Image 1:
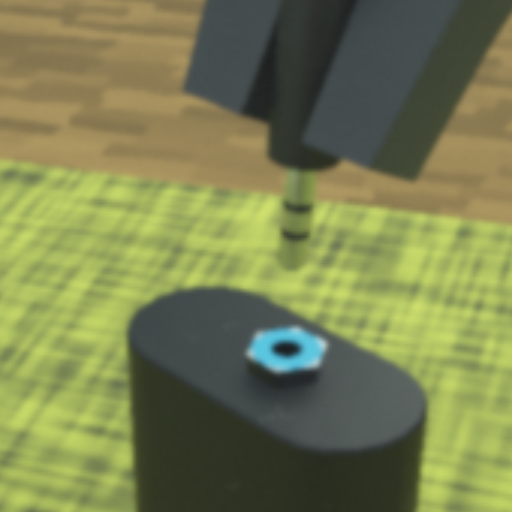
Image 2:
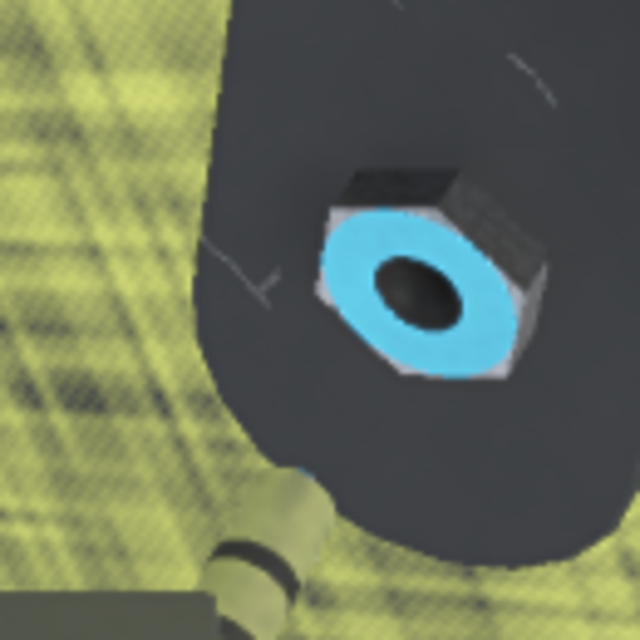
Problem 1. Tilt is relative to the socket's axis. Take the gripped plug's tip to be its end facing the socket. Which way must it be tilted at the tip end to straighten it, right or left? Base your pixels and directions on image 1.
right
